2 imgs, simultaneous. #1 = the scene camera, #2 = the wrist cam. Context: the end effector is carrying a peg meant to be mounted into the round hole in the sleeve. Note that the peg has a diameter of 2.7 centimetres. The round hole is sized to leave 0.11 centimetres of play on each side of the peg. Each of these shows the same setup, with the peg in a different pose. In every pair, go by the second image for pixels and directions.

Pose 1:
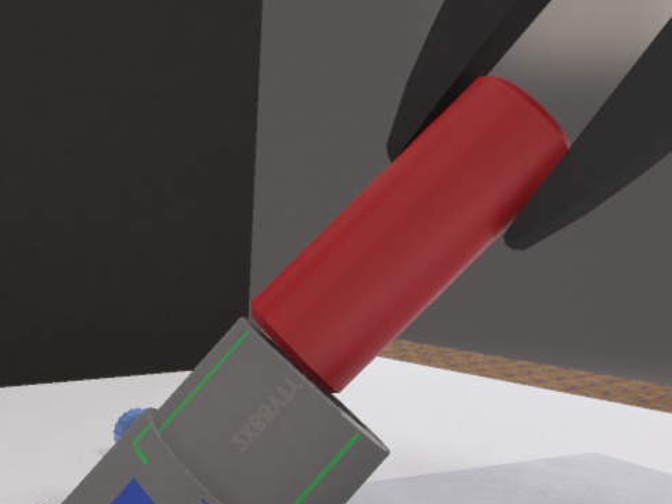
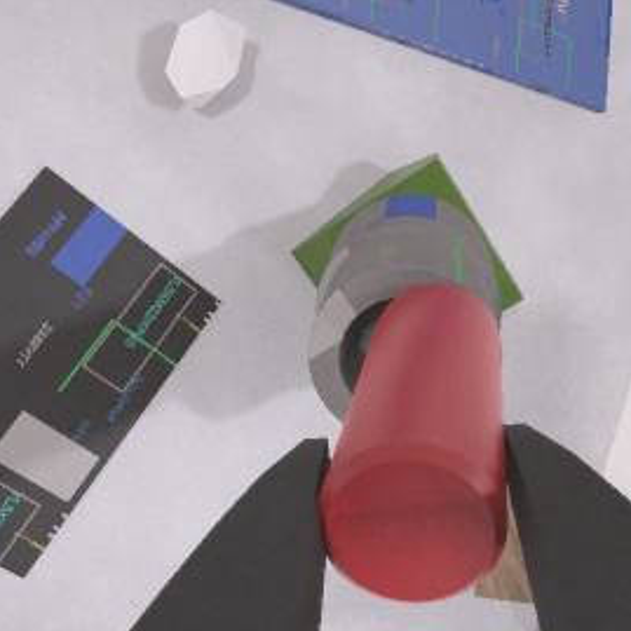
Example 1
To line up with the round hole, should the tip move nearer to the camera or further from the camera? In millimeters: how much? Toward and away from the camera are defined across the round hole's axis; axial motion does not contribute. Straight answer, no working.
5.1 mm further
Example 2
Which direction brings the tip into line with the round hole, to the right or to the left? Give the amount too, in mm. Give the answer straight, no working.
6.9 mm left
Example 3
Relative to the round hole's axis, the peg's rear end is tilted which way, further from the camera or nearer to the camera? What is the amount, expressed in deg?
1° further
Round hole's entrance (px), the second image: (405, 360)
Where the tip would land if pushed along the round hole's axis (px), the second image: (437, 339)
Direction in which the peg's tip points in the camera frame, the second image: [0.05, -0.43, 0.90]
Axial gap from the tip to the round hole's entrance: 0.9 mm

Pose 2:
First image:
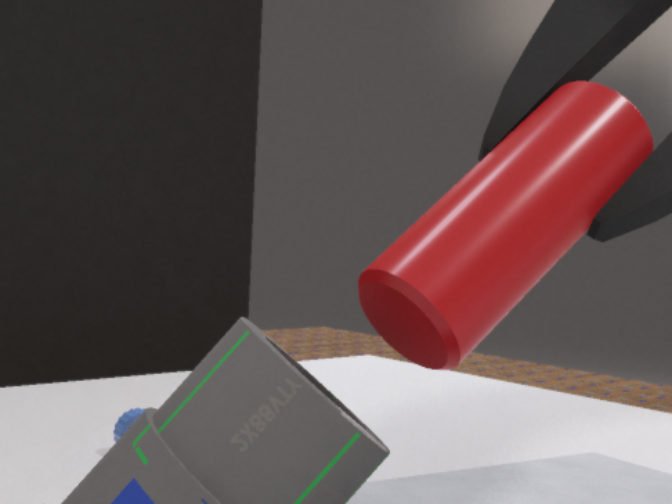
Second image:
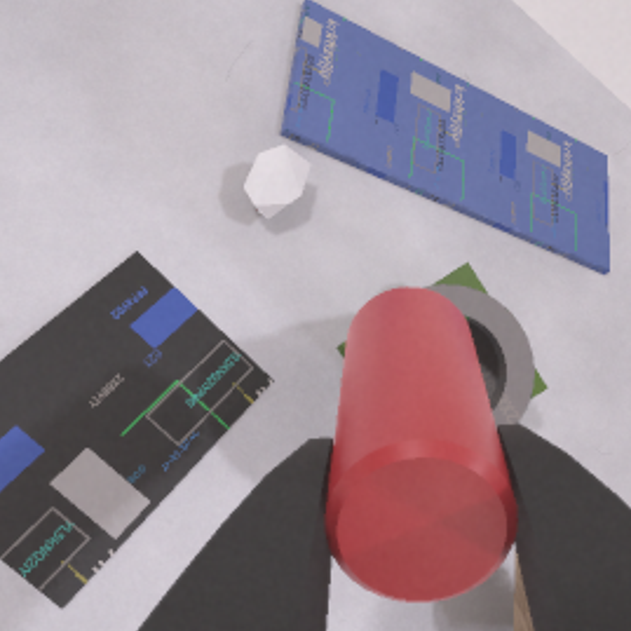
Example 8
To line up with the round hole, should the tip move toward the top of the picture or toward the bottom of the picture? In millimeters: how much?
6.9 mm down
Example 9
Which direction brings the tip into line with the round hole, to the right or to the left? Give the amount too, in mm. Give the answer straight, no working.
8.2 mm right
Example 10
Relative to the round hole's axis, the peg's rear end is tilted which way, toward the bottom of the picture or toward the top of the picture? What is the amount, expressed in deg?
21° down
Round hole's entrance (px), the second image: (446, 373)
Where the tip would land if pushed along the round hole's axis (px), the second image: (412, 344)
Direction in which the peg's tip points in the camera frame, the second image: [-0.06, -0.41, 0.91]
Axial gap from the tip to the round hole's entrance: 20.9 mm

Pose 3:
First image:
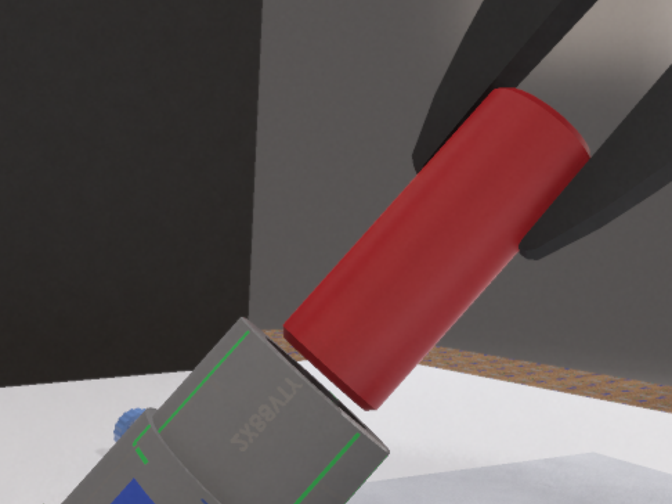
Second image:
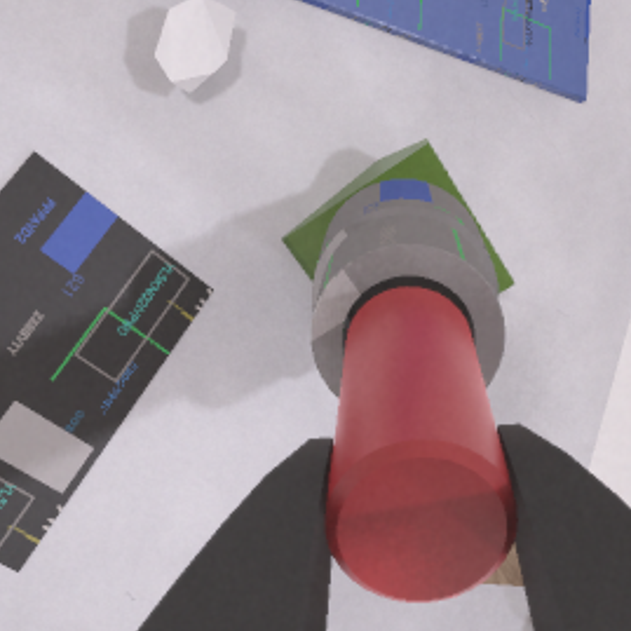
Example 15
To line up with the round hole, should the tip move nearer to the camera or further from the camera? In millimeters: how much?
0.0 mm
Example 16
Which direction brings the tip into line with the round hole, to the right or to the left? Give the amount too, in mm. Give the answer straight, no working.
0.0 mm
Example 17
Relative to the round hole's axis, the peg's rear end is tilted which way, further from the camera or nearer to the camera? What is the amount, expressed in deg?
0°
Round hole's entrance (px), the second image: (408, 340)
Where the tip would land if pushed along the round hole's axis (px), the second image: (408, 340)
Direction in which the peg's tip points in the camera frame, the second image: [-0.06, -0.41, 0.91]
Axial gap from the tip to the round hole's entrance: 2.6 mm

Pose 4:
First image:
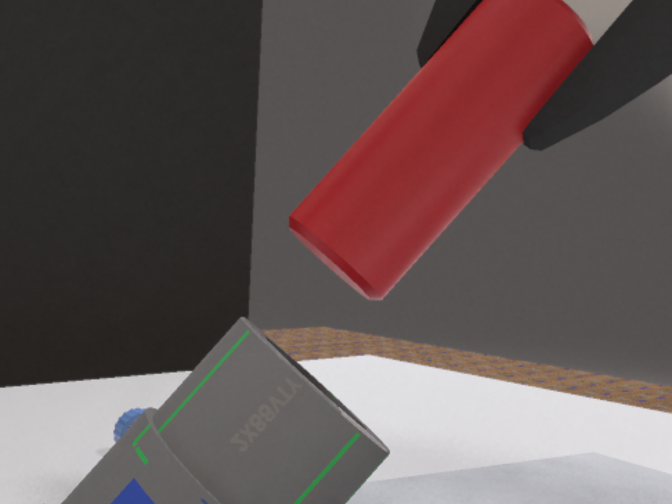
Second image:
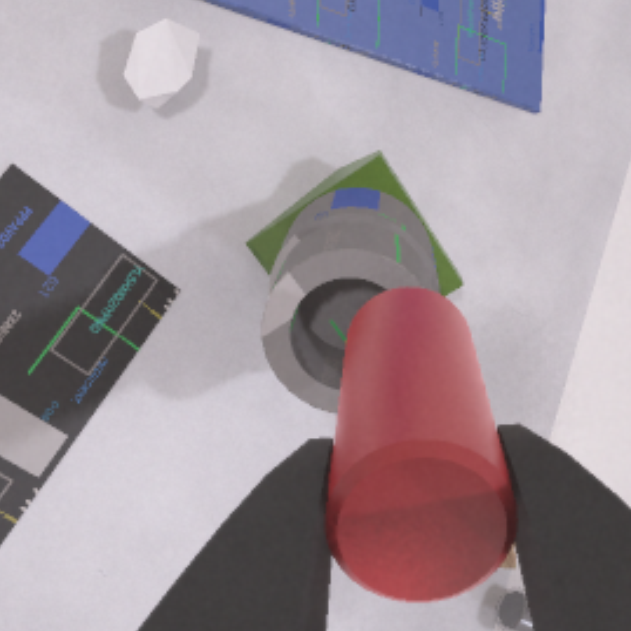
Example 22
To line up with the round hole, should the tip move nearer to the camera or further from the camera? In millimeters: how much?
6.4 mm further
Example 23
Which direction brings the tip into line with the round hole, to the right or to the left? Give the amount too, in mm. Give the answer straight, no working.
13.3 mm left
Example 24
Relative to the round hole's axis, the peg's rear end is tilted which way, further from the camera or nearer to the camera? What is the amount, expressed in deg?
0°
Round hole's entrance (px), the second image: (350, 336)
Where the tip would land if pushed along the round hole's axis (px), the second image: (407, 312)
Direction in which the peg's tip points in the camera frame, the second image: [-0.06, -0.41, 0.91]
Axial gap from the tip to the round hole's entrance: 21.1 mm

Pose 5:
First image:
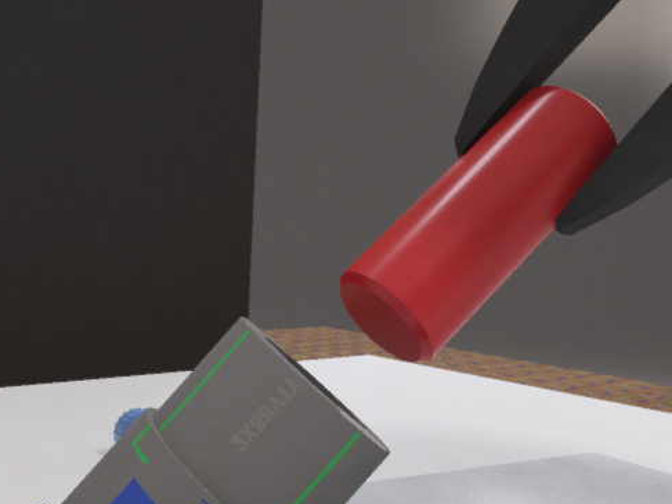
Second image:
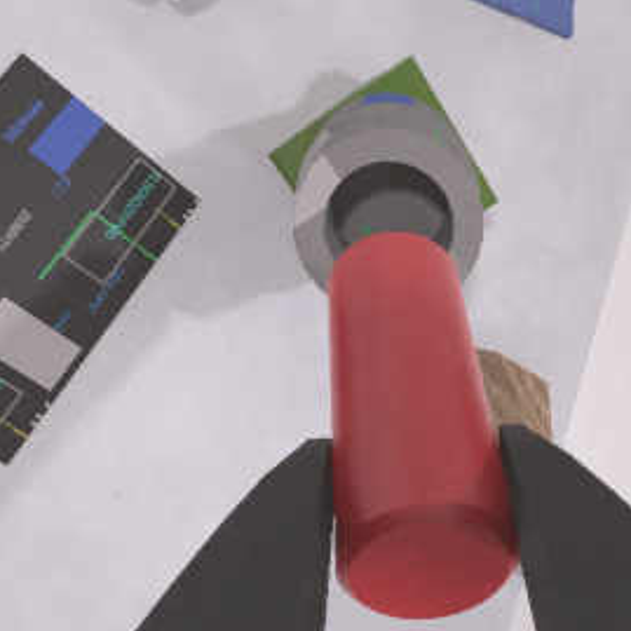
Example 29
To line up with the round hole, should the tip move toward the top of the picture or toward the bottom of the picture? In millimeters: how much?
7.2 mm up
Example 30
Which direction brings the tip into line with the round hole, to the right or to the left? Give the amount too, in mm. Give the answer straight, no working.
0.6 mm left
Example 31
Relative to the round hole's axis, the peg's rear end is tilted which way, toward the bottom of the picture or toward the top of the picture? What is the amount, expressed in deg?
18° down
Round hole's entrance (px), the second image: (389, 228)
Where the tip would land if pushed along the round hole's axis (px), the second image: (392, 259)
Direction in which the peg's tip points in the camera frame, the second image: [-0.12, -0.67, 0.73]
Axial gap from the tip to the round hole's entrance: 19.1 mm

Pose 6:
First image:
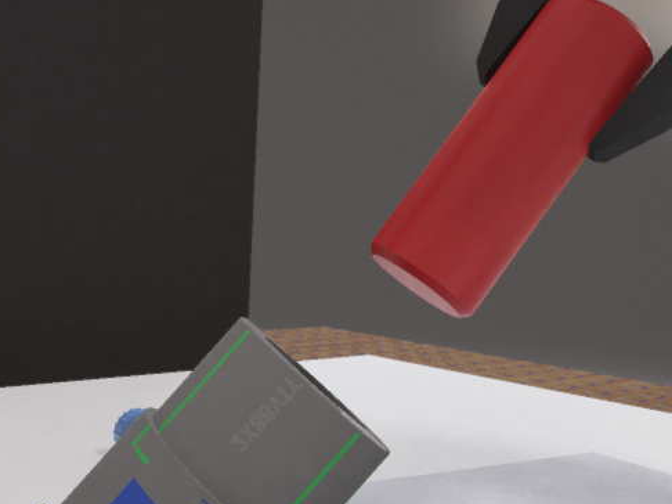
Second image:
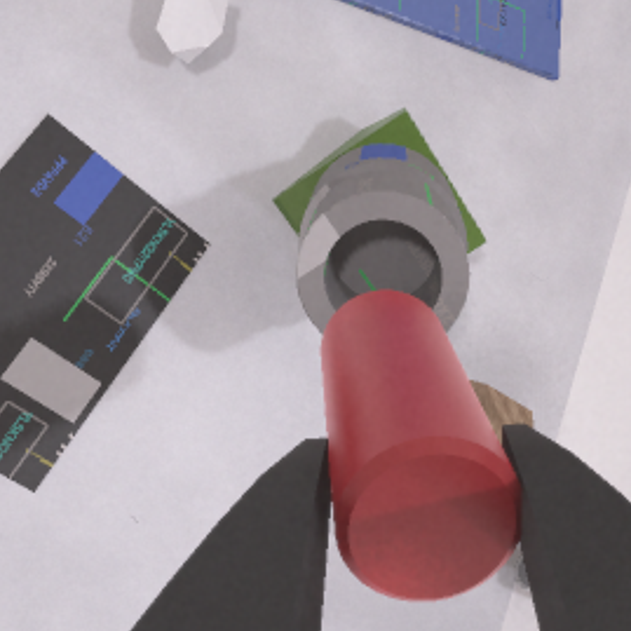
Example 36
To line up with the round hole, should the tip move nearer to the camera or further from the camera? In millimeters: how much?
6.4 mm nearer
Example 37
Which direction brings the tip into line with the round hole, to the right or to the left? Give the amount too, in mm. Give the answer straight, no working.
0.1 mm left
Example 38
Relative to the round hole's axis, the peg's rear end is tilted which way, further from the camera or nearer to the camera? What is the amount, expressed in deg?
1° nearer
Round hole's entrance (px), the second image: (383, 278)
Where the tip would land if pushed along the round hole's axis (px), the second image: (383, 303)
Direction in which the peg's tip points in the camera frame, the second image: [-0.16, -0.40, 0.90]
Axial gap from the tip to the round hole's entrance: 30.4 mm
